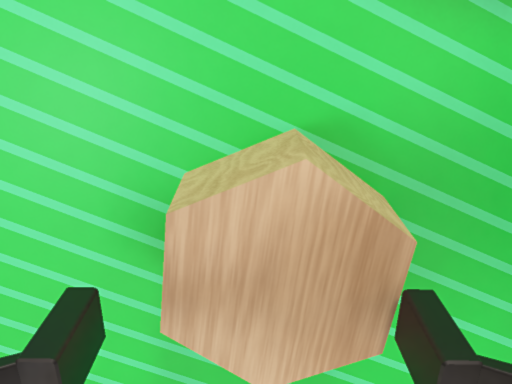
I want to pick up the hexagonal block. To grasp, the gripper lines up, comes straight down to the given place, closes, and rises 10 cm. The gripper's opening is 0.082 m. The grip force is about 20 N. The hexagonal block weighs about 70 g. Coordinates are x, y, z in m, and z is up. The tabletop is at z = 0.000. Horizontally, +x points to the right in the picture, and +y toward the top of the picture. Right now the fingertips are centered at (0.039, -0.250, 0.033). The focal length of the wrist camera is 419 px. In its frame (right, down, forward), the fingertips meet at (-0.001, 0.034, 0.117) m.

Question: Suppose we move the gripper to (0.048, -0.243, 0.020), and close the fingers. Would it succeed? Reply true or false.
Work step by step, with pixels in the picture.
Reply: Open fingertips: (144, 267) and (416, 269)
Their height above the table: 0.020 m
Way in: clear.
The fingers overlap it by 0.011 m from their tips.
Width at the pads: 0.067 m
Once gripped, the pads press on it about 5° from head-on.
Weight: about 70 g
Center of mass: (279, 259), 0.001 m horizontally from the middle of where it's gripped
The pads can hold that.
Answer: true
